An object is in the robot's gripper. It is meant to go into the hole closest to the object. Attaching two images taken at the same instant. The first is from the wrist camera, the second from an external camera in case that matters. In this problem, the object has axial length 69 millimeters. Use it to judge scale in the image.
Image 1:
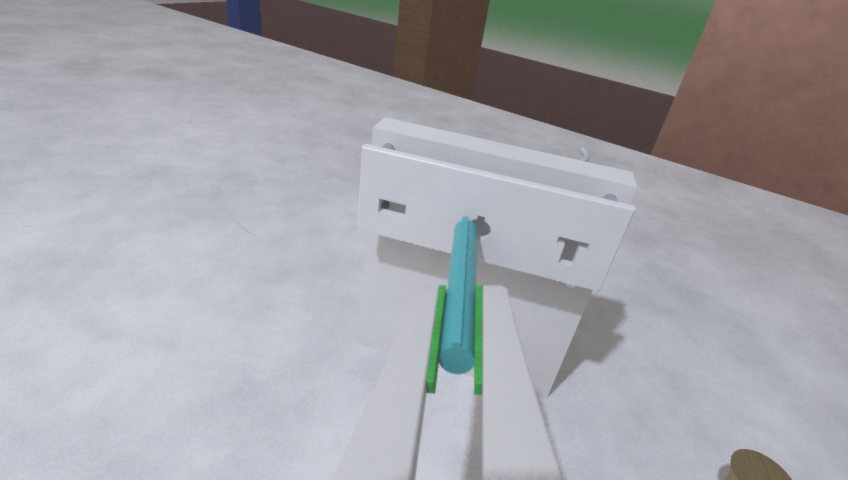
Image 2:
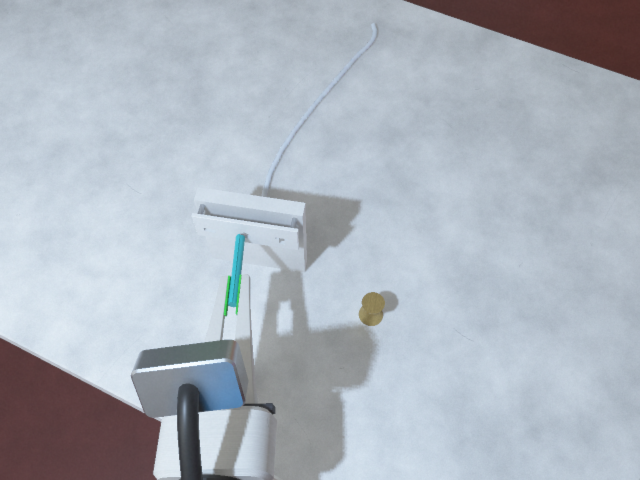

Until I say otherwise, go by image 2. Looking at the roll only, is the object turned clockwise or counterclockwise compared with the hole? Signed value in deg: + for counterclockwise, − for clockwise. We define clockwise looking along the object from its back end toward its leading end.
12
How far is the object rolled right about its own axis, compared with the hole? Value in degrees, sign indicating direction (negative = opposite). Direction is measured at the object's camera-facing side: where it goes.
-12
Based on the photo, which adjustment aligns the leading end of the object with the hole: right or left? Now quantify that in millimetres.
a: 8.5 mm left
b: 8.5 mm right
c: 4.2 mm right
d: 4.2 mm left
c
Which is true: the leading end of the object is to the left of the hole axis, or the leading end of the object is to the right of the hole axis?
left
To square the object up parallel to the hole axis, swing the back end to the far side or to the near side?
far side
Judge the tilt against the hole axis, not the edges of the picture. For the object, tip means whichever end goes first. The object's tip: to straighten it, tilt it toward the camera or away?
Toward, by 6°.
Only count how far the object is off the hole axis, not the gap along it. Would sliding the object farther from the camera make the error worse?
Yes
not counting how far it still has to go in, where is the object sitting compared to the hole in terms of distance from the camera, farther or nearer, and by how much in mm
farther, 1.1 mm
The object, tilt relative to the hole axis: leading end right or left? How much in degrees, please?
7 degrees left
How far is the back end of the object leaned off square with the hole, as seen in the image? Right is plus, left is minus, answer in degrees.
7°
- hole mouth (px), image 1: [478, 230]
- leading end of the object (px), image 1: [465, 230]
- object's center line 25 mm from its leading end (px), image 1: [463, 265]
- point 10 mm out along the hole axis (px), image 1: [473, 243]
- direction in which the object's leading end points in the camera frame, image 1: [0.10, -0.48, 0.87]
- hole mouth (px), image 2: [245, 235]
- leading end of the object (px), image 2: [240, 237]
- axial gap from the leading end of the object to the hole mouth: 2.1 mm
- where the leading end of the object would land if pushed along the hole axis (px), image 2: [240, 235]
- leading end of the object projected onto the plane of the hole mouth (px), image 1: [466, 227]
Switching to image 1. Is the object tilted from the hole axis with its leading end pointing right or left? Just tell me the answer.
left
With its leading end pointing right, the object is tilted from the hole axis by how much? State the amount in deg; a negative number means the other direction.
-7
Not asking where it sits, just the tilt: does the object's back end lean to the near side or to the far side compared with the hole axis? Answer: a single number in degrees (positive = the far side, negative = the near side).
-5
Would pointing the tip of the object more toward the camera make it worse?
No
